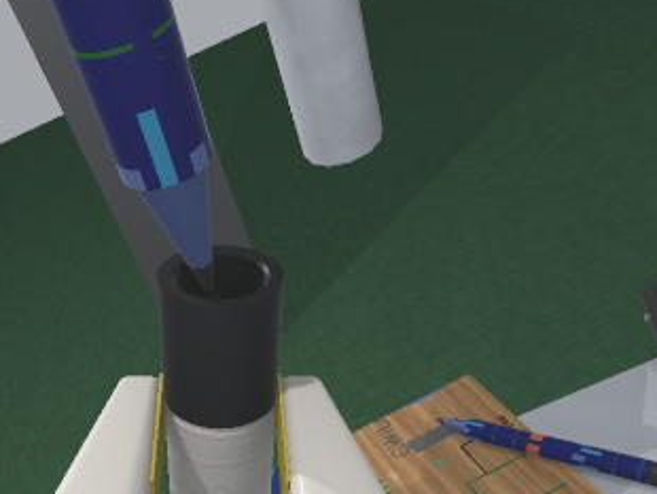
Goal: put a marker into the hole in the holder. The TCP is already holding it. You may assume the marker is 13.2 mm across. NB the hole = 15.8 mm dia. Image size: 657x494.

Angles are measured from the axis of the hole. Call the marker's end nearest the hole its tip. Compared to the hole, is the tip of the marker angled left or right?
Right.
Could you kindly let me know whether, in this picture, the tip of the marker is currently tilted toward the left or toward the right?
The tip is tilted toward the right.
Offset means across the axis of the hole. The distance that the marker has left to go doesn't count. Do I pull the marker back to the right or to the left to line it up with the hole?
right
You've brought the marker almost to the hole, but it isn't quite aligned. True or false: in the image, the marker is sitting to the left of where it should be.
True
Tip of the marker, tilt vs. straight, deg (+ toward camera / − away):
-9°
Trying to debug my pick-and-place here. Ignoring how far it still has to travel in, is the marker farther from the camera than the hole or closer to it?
Closer
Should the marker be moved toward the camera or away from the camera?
away from the camera
